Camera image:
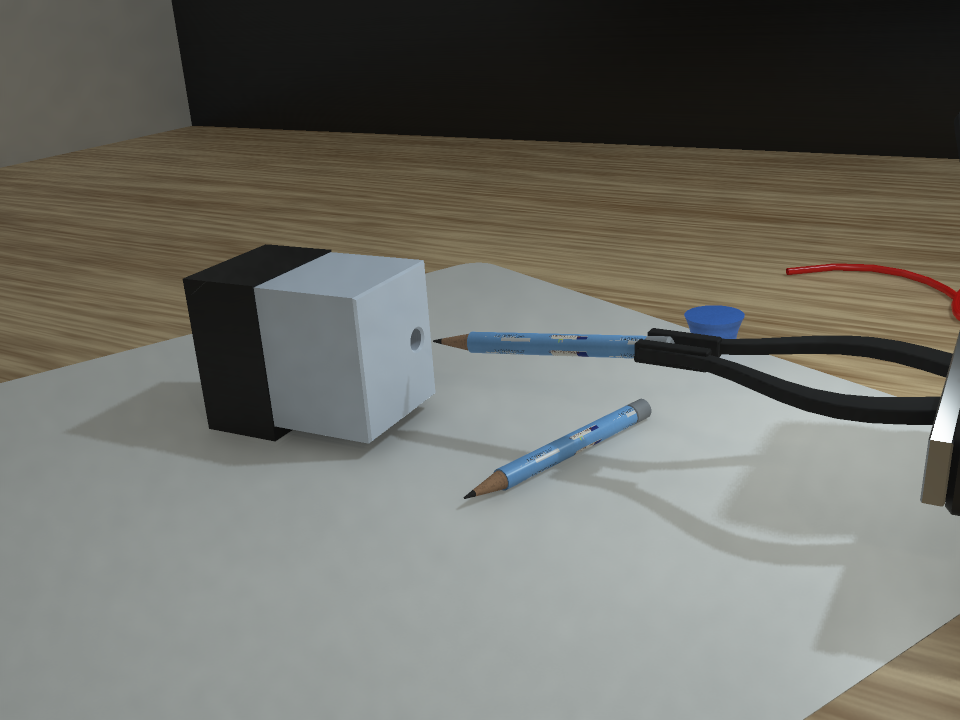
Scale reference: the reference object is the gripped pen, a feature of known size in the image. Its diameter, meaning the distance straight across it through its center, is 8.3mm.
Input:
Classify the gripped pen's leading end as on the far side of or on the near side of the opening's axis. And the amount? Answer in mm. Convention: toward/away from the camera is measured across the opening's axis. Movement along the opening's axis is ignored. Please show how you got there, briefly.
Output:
Leading end at (433,341), opening at (417,339)
Gap along the axis ≈ 10.4 mm
Pushed straight in, it lands at (411,338)
Its miss has a component of 6.3 px to the near side
Scale that way ≈ 1.27 px/mm
Offset = 6.3 / 1.27 = 5.0 mm
Answer: 5.0 mm to the near side

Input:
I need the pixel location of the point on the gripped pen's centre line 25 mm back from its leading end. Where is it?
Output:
(488,342)

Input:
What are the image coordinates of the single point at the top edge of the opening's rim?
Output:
(418,328)

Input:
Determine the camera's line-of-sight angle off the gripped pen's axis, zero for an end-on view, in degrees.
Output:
59

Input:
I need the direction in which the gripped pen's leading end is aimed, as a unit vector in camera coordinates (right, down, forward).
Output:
[-0.88, -0.03, 0.48]
